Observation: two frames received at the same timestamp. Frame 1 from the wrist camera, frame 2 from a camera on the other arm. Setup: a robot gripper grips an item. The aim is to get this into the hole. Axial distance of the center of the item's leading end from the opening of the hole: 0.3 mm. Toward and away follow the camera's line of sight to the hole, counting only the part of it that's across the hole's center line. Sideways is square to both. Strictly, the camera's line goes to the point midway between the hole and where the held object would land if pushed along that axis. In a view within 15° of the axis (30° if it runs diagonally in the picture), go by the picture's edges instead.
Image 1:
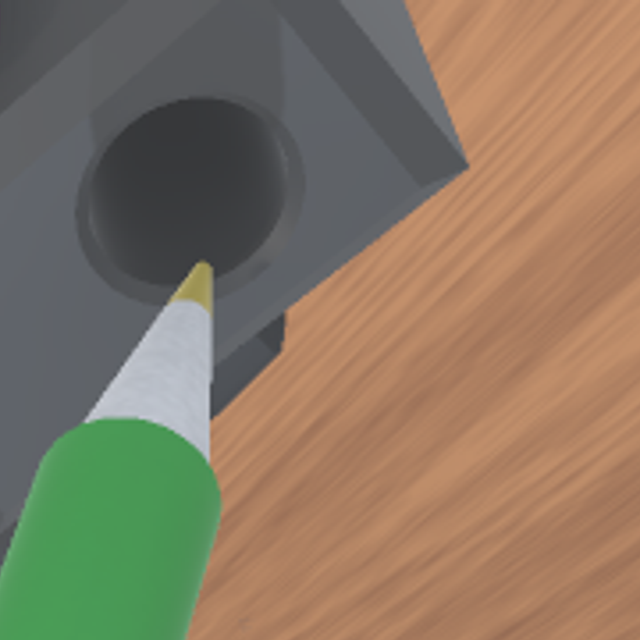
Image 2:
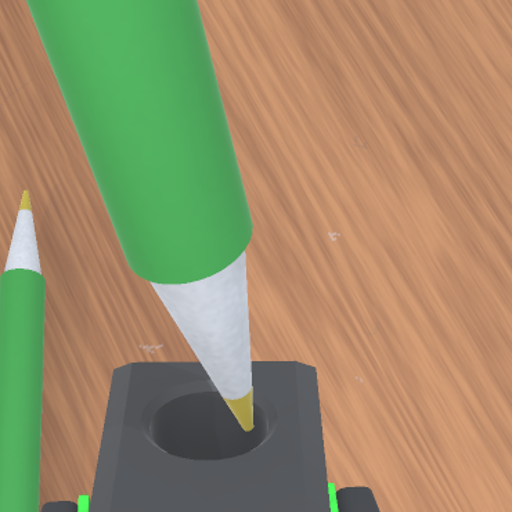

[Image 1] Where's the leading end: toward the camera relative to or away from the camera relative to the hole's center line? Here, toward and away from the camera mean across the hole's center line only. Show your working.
Image 1: leading end at [203, 270], hole at [189, 202]
Image 2: leading end at [248, 427], hole at [208, 418]
Let g be the gap along the axis, d the offset away from image 1's camera, and s the offset to the right in image 1
s ≈ -0.3 mm
In image 1 it looks 3.8 mm out along the axis: 0.51 g + 0.86 d = 3.8
In image 2 it looks -1.0 mm out along the axis: 0.81 g - 0.25 d + 0.53 s = -1.0
Solving: g = 0.3 mm, d = 4.3 mm
Answer: away

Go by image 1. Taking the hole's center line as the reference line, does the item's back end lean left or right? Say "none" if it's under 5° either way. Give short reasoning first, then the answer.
Leading end at [203, 270]
30 mm back along its center line: [103, 573]
If it were straight, that would be at [283, 578]
The difference has a component of 172.6 px left
At about 19.46 px/mm, that's 172.6 / 19.46 = 8.9 mm
Its back end leans asin(8.9 / 30) = 17° that way, so its leading end points right
Answer: left
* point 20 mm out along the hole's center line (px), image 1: [241, 397]
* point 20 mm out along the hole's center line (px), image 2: [202, 226]
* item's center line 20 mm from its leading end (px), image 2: [198, 271]
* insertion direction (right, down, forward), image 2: [0.03, 0.77, 0.64]
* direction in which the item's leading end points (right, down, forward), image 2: [0.23, 0.58, 0.78]
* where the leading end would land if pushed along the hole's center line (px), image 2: [248, 429]
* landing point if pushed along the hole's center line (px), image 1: [202, 267]

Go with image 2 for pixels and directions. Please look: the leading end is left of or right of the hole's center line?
right

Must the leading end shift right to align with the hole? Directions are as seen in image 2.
no

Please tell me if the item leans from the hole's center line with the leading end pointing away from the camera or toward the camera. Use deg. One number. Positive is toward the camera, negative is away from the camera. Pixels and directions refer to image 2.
-14
